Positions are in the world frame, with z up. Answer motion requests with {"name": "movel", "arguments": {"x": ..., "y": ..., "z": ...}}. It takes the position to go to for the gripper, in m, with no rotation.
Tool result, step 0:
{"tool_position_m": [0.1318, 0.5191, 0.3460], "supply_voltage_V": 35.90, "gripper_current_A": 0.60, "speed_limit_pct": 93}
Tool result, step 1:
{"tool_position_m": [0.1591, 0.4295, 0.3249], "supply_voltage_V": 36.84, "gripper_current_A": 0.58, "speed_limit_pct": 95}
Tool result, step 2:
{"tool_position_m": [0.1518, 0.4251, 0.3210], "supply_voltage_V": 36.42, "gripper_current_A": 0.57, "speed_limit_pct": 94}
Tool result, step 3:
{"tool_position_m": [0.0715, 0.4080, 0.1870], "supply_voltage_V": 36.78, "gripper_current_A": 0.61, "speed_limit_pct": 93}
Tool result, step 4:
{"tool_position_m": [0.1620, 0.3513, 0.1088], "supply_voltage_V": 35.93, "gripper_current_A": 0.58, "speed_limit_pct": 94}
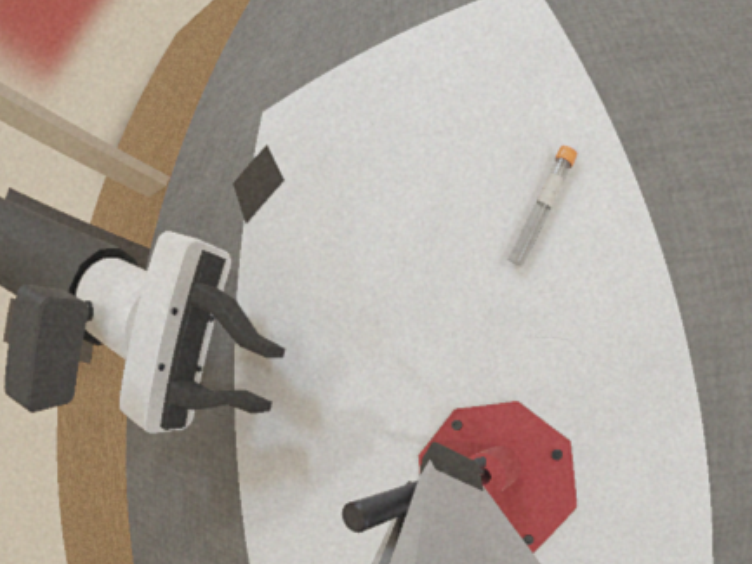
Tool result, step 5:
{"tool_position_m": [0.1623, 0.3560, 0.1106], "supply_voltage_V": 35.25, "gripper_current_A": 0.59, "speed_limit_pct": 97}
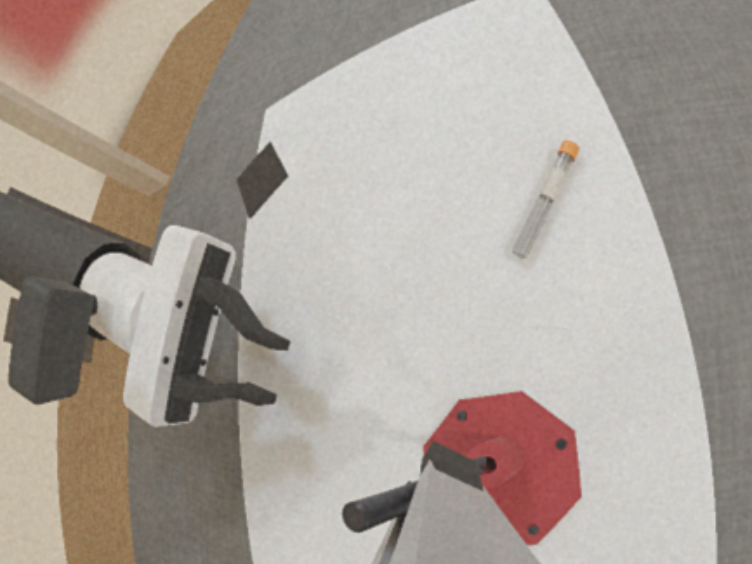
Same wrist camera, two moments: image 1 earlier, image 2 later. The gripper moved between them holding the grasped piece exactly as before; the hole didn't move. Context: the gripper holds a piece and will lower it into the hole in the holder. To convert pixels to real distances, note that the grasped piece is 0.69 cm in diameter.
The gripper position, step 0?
[0.1318, 0.5191, 0.3460]
